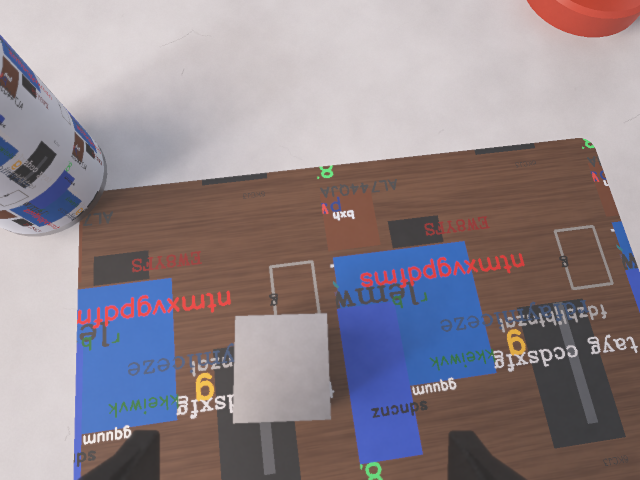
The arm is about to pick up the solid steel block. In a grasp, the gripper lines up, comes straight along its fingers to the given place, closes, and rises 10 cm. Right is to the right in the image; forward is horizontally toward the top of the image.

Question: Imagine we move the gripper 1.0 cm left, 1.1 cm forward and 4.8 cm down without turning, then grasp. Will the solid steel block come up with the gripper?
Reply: No.

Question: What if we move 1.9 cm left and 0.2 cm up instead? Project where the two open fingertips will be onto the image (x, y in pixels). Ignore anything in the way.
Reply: [86, 463] and [380, 463]

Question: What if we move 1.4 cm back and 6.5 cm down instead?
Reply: [206, 472] and [402, 472]
